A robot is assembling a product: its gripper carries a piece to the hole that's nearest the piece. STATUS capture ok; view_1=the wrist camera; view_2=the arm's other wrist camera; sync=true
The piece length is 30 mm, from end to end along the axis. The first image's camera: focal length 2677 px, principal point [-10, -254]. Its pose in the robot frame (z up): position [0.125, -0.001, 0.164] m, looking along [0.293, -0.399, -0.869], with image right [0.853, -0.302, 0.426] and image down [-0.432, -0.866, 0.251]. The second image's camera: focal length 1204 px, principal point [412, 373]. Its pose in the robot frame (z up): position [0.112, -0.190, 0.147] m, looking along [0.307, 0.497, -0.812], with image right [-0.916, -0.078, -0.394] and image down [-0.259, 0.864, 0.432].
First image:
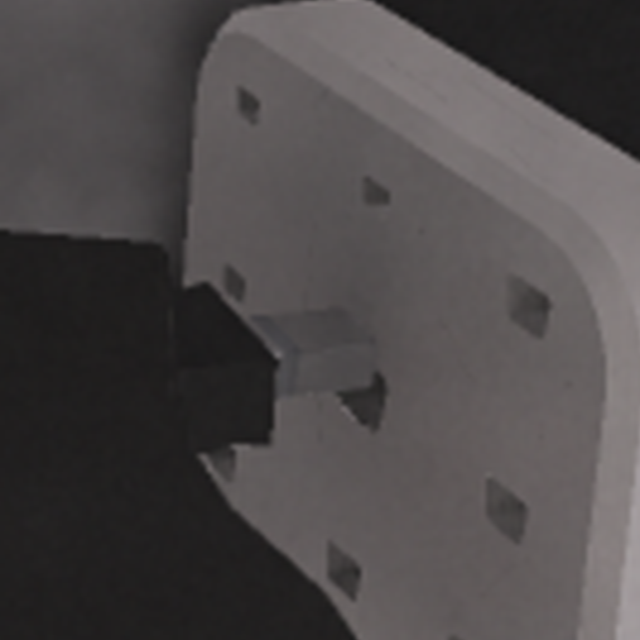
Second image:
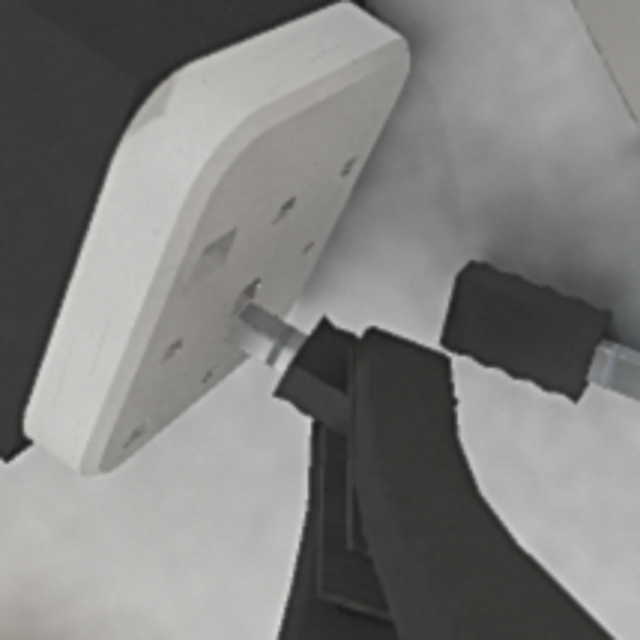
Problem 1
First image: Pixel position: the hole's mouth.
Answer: [358, 388]

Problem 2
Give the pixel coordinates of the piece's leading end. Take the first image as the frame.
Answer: [358, 349]

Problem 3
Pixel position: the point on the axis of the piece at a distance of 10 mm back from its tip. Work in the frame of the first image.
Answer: [222, 363]

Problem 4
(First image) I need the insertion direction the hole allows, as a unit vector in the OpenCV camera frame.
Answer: [0.90, -0.07, 0.42]

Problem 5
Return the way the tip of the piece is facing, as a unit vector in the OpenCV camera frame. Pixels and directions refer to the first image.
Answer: [0.95, -0.02, 0.30]

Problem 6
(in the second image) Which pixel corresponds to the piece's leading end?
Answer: [239, 319]

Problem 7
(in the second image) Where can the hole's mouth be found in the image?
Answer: [246, 295]

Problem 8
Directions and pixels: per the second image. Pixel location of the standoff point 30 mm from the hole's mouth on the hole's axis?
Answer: [437, 429]

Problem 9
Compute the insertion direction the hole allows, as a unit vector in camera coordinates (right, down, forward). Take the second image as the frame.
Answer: [-0.82, -0.57, 0.09]

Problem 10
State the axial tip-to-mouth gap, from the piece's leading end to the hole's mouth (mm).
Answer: 0.7 mm

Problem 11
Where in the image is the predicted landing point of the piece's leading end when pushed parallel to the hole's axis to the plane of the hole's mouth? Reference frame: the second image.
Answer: [235, 316]

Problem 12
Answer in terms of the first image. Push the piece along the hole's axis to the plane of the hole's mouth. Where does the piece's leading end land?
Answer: [367, 347]

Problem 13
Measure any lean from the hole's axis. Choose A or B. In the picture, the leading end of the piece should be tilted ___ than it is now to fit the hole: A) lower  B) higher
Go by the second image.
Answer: B

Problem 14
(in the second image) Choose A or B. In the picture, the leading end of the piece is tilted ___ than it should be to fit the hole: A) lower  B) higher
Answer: A

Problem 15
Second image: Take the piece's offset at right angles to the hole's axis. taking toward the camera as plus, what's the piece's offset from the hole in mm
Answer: -1.6 mm

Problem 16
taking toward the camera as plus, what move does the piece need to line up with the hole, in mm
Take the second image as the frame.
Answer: +1.6 mm

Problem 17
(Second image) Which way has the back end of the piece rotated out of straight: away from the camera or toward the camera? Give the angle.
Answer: Away from the camera, 7°

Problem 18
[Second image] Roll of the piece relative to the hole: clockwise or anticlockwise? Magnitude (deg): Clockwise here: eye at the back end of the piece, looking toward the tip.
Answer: Anticlockwise, 1°
